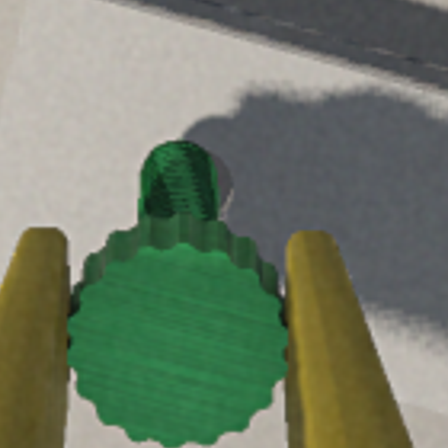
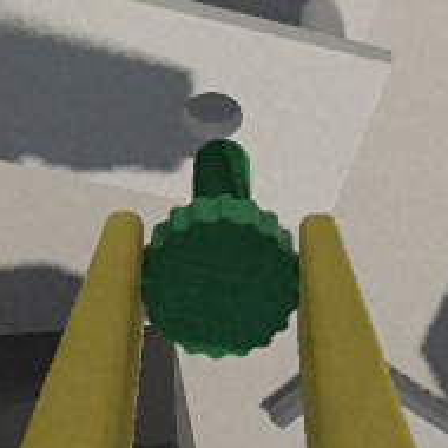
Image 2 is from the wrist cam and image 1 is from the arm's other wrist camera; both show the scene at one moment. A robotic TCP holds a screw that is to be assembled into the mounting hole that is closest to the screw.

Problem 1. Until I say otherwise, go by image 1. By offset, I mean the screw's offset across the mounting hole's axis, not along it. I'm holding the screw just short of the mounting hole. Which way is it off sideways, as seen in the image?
Left.
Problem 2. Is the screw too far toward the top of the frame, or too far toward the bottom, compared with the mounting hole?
Too far toward the top
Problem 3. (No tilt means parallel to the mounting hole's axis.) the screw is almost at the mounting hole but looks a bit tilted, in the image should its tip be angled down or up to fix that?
its tip should be angled down.
